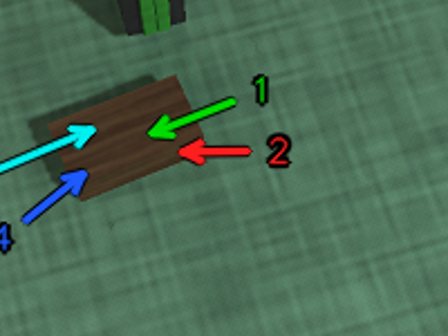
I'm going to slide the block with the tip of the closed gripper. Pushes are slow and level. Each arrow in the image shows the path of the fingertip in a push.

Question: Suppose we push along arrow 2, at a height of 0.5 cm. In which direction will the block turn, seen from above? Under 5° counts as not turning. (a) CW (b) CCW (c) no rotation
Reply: c
